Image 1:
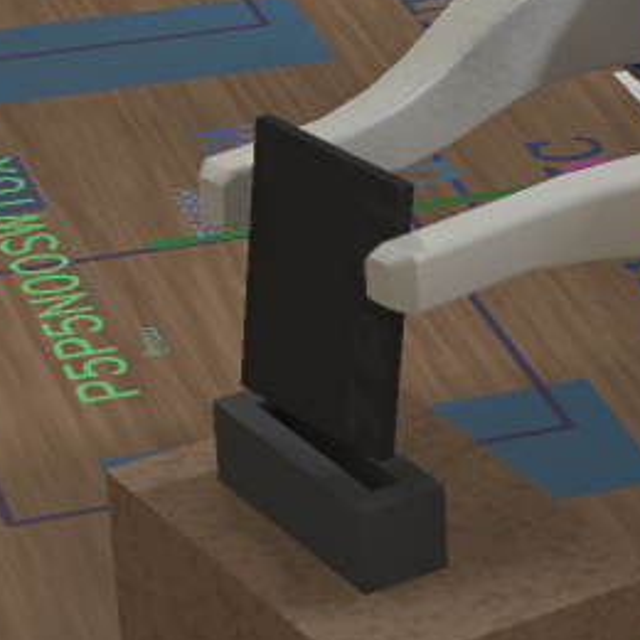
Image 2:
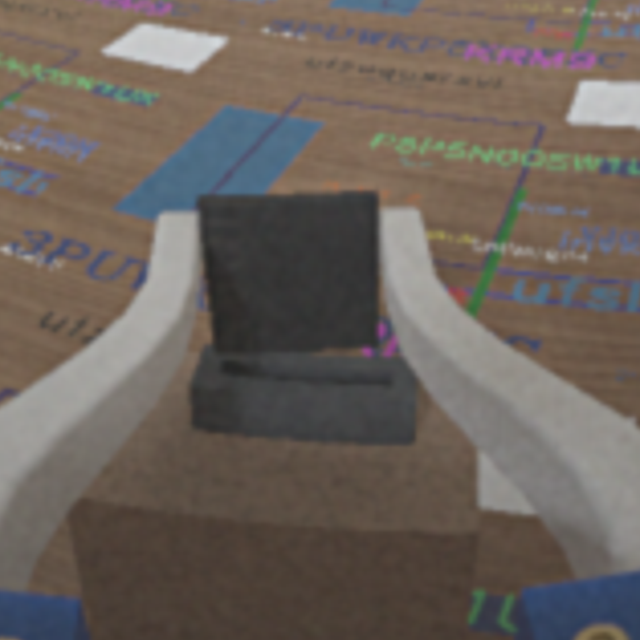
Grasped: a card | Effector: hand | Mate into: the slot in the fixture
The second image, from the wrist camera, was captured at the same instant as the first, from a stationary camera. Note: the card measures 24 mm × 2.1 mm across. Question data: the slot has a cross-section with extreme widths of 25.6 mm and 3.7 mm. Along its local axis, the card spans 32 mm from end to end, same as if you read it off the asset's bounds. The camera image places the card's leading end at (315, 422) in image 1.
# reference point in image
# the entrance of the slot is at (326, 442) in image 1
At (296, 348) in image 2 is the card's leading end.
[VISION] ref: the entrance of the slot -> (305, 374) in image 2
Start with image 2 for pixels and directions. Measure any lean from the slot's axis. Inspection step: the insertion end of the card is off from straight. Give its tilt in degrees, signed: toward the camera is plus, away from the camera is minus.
-7.2°
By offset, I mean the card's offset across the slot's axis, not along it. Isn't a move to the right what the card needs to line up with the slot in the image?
Yes
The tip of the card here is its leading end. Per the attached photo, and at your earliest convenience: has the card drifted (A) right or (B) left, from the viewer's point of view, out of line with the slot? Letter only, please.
B
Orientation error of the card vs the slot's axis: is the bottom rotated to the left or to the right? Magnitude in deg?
Right, 1.2°
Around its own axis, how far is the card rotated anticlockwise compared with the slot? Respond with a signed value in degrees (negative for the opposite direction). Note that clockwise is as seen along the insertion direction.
8.6
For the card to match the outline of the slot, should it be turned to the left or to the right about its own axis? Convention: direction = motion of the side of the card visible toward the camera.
Left
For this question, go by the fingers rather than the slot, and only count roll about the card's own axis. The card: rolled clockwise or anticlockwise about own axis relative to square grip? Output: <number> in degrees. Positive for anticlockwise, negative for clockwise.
0.1
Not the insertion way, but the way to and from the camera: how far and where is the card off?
2.2 mm too far from the camera
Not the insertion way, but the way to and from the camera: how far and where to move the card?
2.2 mm closer to the camera
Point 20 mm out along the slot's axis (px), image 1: (316, 279)
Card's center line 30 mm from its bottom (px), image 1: (332, 166)
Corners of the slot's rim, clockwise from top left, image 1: (254, 403), (283, 394), (400, 482), (371, 491)
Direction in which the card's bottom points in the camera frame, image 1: [-0.13, 0.90, 0.41]
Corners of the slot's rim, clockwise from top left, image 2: (221, 359), (394, 370), (392, 386), (216, 374)
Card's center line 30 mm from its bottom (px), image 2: (288, 208)
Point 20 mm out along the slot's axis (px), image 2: (303, 276)
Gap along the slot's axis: 3.7 mm
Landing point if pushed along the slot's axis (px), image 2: (297, 365)
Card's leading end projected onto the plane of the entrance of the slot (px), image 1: (317, 452)
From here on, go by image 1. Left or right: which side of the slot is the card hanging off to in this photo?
left
